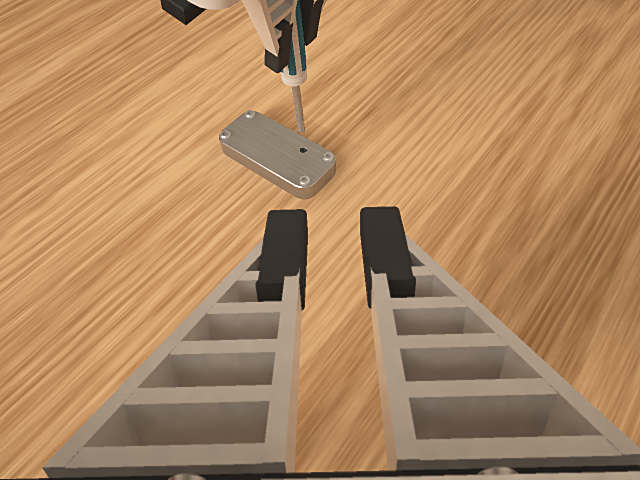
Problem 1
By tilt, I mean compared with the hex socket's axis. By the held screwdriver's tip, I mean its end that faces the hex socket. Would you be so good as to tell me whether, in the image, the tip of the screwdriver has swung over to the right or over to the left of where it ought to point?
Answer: It has swung 2° over to the right.
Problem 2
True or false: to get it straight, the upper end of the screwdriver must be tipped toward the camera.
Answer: False
